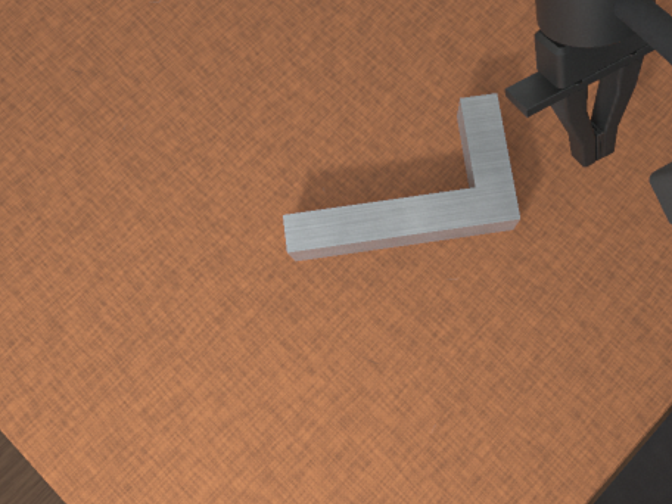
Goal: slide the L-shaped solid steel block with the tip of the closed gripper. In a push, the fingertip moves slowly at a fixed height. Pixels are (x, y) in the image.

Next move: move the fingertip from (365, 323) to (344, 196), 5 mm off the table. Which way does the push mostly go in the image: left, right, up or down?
up

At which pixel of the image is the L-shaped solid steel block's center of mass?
(426, 200)

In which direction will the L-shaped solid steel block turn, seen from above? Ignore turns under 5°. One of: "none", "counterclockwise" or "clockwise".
clockwise
